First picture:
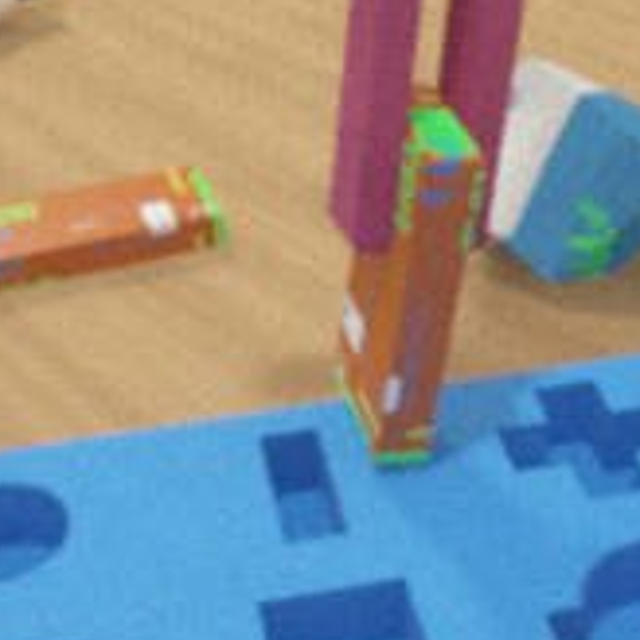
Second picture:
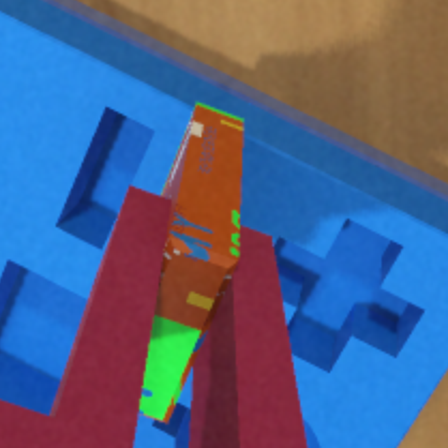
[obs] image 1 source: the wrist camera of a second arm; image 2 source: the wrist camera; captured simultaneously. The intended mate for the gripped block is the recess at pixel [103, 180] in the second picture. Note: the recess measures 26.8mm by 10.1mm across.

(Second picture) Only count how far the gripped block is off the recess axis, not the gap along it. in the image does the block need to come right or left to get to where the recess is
left
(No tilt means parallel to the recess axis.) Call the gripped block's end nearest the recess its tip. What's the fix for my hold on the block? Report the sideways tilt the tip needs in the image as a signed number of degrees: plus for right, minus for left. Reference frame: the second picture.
9°
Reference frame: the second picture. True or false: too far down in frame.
False
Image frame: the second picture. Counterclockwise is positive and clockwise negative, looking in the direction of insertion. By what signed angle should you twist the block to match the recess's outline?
-3°
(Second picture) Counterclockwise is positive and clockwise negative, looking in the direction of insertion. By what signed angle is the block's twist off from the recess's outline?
+3°
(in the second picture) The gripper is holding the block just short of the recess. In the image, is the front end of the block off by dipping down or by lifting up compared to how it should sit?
up
